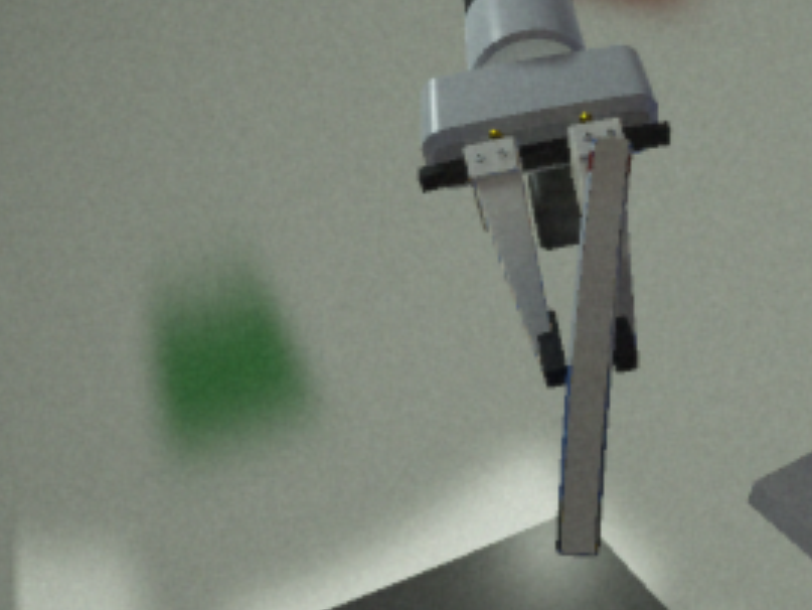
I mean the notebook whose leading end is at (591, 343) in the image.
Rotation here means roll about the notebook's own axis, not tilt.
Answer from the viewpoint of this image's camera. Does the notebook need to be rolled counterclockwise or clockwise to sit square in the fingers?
Counterclockwise
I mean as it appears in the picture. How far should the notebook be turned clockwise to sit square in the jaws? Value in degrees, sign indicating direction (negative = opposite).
-17
